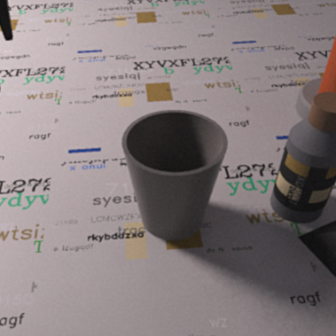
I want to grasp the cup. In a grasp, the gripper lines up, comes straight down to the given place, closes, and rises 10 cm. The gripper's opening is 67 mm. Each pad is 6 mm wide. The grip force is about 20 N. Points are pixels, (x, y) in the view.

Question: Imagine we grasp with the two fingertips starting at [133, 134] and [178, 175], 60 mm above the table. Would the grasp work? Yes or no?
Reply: Yes
